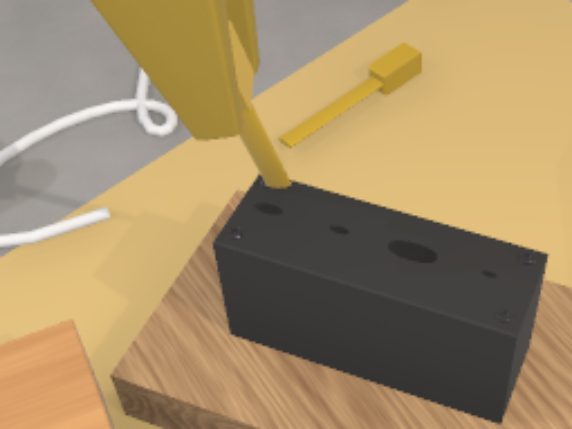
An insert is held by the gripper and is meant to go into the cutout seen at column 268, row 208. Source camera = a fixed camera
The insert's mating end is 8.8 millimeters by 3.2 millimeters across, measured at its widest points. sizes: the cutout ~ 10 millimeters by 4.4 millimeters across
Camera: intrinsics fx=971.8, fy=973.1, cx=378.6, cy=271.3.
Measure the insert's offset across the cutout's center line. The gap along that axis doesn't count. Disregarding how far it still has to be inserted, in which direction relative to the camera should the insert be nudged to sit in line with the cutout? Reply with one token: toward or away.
toward
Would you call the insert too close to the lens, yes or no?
No
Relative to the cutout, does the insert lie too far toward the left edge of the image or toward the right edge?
It lies too far toward the right edge.
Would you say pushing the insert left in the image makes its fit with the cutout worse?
No
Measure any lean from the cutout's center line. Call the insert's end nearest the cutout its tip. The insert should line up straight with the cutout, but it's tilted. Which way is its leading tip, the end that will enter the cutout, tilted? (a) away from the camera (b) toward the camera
a
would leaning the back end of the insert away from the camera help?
yes
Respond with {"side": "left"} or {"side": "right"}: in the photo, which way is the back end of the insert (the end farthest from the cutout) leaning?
{"side": "left"}
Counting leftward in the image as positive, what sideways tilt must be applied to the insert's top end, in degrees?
-9.8°
